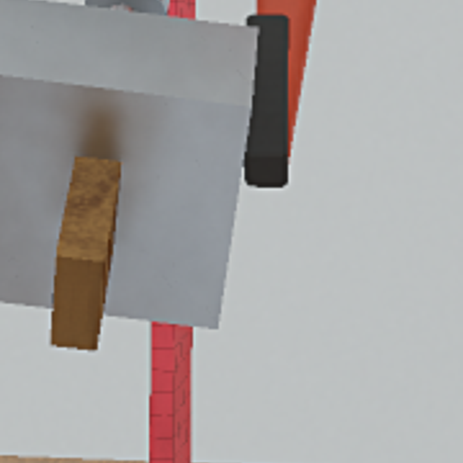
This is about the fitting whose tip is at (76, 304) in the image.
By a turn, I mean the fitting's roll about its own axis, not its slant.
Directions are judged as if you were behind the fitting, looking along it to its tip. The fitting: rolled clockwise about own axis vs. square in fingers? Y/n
no
